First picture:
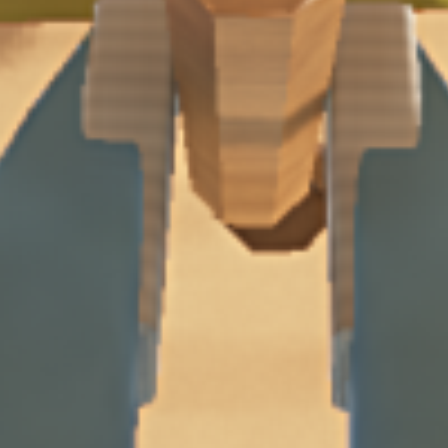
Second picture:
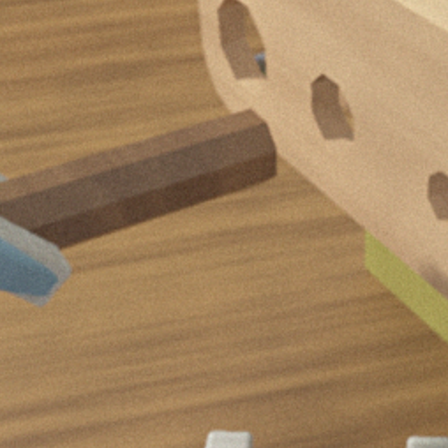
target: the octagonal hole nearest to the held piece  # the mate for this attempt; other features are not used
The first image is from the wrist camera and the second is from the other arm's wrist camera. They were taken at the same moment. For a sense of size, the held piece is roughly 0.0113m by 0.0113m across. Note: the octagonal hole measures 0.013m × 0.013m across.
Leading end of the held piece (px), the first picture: (250, 165)
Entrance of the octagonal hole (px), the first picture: (276, 187)
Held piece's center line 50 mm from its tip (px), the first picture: (253, 50)
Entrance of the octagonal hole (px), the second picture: (331, 114)
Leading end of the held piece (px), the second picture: (259, 145)
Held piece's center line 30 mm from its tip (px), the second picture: (79, 201)
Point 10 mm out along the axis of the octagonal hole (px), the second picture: (280, 132)
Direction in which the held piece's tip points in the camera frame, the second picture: [0.84, -0.31, 0.45]
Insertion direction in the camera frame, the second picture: [0.84, -0.34, 0.43]
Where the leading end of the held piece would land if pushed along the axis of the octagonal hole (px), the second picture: (341, 116)
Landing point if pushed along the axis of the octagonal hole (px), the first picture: (249, 196)
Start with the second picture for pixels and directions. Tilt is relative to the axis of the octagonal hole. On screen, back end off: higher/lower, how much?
Higher, 2°
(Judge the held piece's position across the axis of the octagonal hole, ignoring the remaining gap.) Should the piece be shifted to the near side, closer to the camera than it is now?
No
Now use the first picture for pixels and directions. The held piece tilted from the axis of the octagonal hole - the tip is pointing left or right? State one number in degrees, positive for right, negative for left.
0
